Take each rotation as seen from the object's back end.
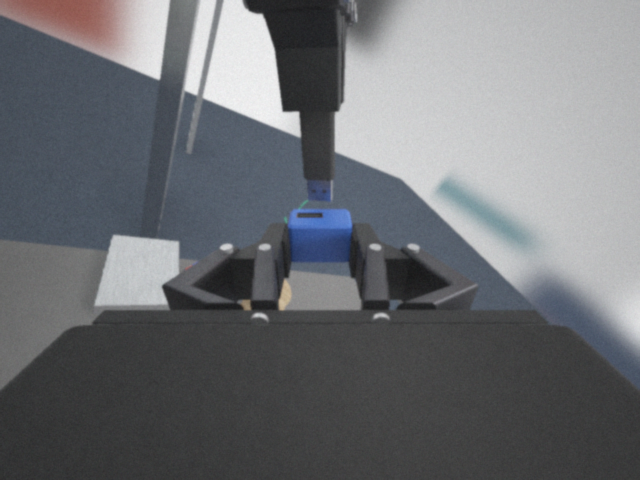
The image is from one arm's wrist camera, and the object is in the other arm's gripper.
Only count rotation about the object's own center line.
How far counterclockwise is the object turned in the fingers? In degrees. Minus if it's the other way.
0
